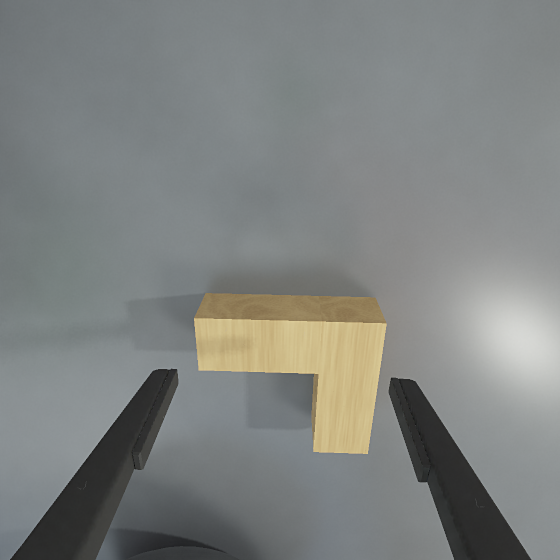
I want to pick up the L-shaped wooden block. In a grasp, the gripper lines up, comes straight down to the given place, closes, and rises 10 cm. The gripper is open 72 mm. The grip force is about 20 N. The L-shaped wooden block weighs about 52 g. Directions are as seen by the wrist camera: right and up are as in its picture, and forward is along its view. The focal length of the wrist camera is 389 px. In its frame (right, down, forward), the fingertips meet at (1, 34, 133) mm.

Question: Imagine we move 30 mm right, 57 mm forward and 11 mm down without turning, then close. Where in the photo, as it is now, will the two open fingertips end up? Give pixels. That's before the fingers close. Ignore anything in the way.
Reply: (270, 369) and (418, 375)

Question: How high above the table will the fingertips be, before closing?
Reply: 12 mm

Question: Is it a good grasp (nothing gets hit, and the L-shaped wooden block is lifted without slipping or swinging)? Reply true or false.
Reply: true

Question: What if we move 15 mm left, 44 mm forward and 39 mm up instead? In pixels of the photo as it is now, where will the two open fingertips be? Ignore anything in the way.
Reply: (170, 266) and (328, 272)

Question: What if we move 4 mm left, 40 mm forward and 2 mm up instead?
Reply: (192, 349) and (354, 355)

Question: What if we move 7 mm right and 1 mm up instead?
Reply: (199, 372) and (410, 380)

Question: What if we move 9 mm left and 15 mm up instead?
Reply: (151, 331) and (361, 339)
